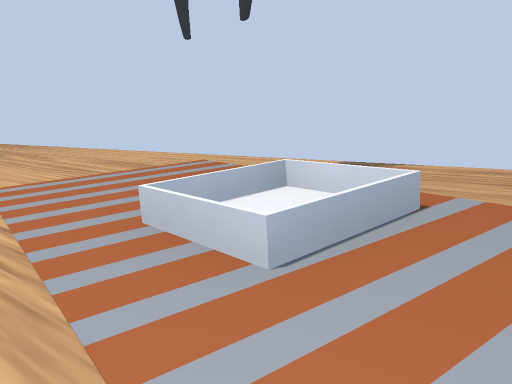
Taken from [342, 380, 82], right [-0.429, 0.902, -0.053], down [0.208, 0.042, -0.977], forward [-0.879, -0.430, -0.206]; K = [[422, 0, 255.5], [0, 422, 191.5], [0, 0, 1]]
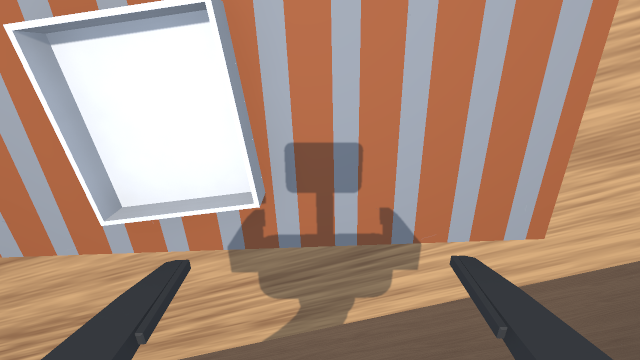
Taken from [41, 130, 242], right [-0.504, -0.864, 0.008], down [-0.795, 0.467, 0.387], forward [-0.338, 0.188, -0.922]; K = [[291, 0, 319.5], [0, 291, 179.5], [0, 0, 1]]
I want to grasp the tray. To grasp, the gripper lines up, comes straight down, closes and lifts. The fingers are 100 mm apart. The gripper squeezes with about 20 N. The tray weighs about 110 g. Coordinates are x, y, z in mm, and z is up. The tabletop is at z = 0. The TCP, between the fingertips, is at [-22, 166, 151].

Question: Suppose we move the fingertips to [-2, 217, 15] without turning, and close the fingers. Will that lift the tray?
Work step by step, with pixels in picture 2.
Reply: Open fingertips: [192, 165] and [313, 164]
Their height above the table: 15 mm
Way in: clear.
The fingers overlap it by 13 mm from their tips.
Width at the pads: 3 mm
Once gripped, the pads press on it about 5° from head-on.
Weight: about 110 g
Center of mass: [160, 121], 80 mm horizontally from the middle of where it's gripped
The pads can hold that.
Answer: Yes.

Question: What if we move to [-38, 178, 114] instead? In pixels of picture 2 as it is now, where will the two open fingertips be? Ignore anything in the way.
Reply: [220, 249] and [408, 247]

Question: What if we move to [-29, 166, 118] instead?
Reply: [227, 231] and [427, 228]

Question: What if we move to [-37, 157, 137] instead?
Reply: [241, 258] and [466, 254]

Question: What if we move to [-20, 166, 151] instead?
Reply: [188, 261] and [448, 257]

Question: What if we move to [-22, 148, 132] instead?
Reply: [239, 217] and [469, 214]

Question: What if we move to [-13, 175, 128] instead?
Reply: [182, 224] and [402, 221]

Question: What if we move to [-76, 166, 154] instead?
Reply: [269, 354] and [496, 350]
